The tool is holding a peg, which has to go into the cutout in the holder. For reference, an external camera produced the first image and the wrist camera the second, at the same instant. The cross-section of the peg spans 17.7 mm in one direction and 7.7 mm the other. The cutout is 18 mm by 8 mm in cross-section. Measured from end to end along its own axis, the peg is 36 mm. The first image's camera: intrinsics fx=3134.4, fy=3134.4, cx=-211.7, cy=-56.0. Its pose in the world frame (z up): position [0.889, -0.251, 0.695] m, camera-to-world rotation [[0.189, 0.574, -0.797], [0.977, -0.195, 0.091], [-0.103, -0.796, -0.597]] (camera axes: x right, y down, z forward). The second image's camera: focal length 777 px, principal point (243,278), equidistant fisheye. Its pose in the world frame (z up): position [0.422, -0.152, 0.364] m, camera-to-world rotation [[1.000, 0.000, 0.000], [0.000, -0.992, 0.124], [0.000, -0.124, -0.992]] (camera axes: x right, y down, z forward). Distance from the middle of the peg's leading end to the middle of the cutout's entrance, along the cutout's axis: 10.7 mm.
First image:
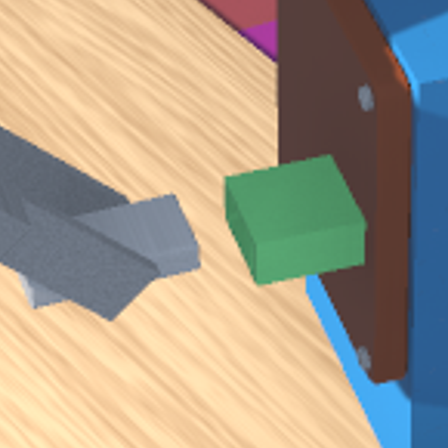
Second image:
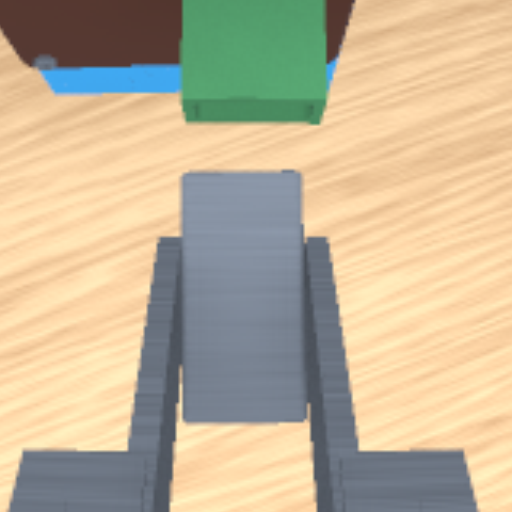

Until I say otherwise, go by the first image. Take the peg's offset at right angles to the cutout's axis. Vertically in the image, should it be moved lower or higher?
Lower
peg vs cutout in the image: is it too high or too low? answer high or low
high
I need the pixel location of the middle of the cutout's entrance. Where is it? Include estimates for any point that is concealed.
(240,231)
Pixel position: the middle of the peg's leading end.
(187,230)
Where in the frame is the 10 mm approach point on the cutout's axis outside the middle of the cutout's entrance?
(193,241)
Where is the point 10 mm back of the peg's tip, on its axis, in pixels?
(140,241)
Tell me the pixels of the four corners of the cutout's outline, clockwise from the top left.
(226,189), (253,245), (253,274), (227,217)
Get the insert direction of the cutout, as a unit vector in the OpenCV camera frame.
[0.98, -0.19, 0.09]
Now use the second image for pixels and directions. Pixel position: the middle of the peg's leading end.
(241,176)
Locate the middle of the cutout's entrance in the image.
(253,111)
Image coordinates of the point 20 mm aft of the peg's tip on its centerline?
(243,311)
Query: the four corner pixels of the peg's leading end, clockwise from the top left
(183,171), (298,170), (295,180), (186,182)
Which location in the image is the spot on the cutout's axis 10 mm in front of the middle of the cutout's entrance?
(253,174)
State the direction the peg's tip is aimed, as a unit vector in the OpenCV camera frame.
[-0.02, -0.99, 0.10]
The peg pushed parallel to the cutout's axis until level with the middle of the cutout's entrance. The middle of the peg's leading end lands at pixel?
(241,108)
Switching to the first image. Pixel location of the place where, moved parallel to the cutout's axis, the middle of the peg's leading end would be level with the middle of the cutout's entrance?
(237,220)
